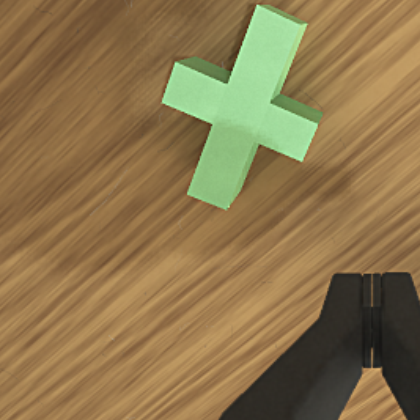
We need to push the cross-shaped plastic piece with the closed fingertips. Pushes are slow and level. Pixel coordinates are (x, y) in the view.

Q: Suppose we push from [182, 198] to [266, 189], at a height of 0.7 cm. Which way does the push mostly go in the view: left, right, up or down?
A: right

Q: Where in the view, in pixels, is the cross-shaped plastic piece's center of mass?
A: [247, 108]

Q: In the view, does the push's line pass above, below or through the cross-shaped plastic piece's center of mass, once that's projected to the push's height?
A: Below it

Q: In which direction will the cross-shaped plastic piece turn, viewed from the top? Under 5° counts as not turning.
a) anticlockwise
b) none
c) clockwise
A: a
